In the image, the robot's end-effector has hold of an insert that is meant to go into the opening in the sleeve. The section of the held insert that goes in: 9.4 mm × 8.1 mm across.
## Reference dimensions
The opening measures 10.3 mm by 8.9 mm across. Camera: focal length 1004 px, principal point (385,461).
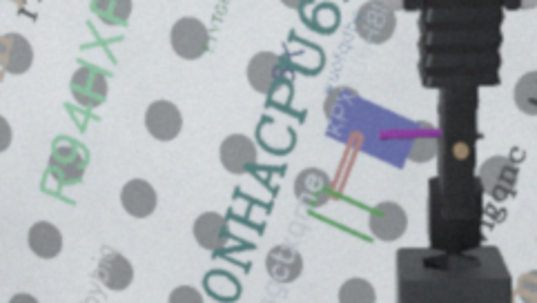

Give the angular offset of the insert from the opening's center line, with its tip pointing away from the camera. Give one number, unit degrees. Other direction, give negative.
11
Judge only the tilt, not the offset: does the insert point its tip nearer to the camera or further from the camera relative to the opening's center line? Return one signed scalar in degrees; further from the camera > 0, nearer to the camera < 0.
11
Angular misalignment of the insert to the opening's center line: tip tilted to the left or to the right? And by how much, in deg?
1° left
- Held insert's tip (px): (454,241)
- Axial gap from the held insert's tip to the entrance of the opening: 2.1 mm
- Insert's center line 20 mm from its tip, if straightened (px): (455,108)
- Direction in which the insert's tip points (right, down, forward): [0.02, 0.78, 0.63]
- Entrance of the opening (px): (451,262)
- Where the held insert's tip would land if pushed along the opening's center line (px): (453,254)
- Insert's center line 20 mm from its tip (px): (457,114)
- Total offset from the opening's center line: 4.0 mm
